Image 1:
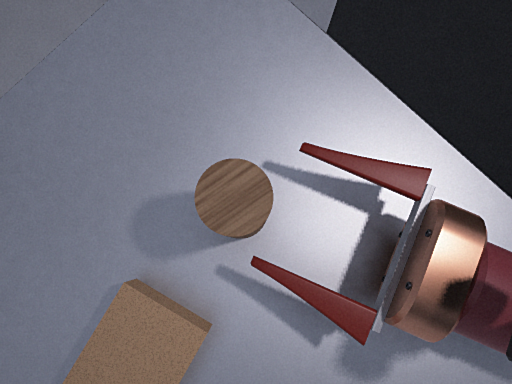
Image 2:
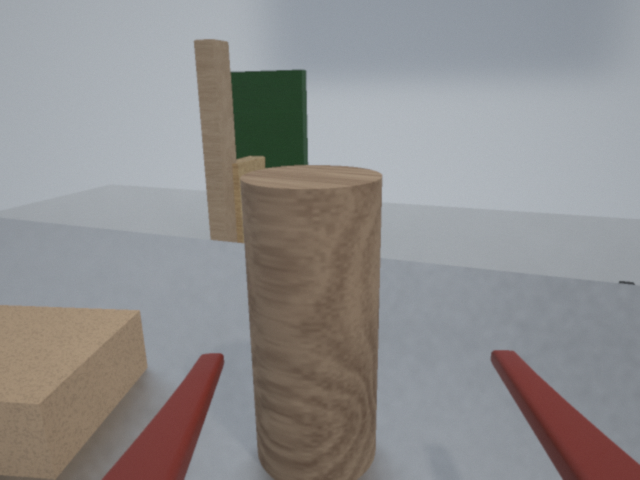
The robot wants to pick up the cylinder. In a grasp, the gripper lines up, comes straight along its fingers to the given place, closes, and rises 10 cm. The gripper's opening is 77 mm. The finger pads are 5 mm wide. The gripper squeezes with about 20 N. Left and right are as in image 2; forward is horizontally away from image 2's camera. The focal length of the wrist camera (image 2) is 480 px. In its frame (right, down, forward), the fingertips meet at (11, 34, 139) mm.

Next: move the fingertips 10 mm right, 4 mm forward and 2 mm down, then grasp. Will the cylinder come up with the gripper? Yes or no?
No
